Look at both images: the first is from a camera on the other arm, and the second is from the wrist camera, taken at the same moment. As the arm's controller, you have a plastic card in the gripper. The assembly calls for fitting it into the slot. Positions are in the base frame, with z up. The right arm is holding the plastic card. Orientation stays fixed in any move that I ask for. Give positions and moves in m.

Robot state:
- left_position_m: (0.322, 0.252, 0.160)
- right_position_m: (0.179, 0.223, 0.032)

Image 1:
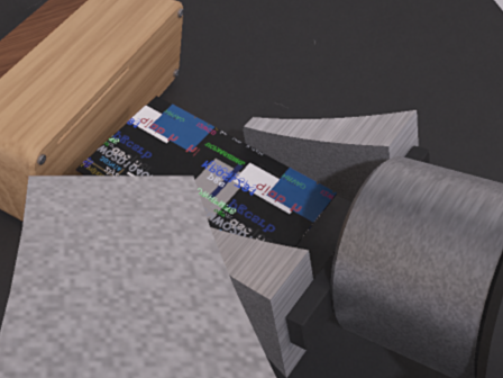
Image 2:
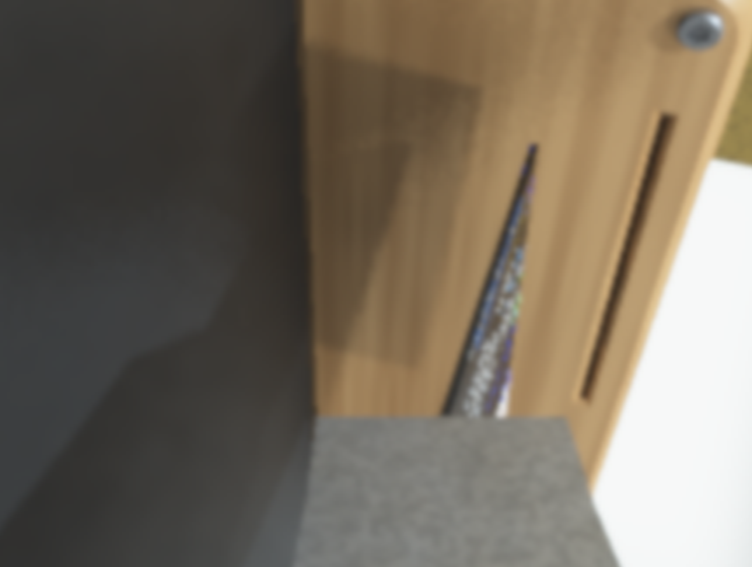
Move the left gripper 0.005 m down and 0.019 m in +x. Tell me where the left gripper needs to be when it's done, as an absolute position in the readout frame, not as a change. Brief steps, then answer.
Now at (0.322, 0.252, 0.160)
Move by (0.019, 0.000, -0.005)
x: 0.322 + 0.019 = 0.341
y: 0.252 + 0.000 = 0.252
z: 0.160 - 0.005 = 0.155
Answer: (0.341, 0.252, 0.155)
